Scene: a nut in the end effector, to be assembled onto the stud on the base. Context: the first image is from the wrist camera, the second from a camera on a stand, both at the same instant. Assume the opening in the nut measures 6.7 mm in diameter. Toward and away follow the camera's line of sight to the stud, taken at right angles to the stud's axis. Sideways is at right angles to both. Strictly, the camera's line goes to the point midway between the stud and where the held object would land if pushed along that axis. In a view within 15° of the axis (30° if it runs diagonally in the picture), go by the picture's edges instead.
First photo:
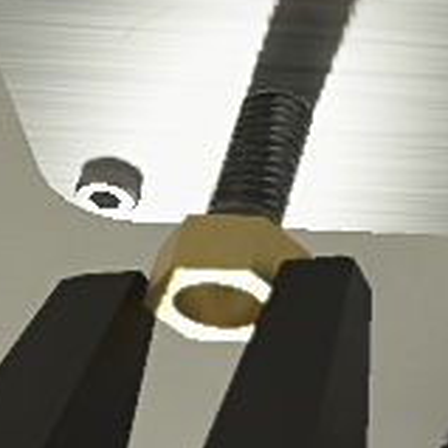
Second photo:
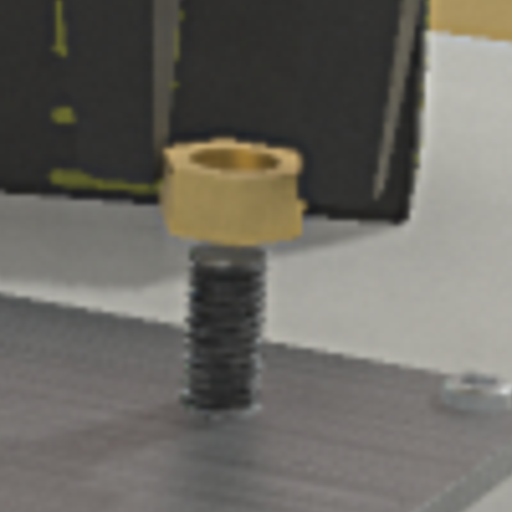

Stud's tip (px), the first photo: (241,226)
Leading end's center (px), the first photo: (237,248)
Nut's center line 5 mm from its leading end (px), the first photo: (219,305)
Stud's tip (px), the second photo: (228,252)
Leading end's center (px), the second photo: (230,227)
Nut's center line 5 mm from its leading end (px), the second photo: (234,161)
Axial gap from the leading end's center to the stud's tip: 1.8 mm
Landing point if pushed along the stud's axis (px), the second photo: (229,251)
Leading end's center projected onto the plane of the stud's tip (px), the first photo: (243,228)
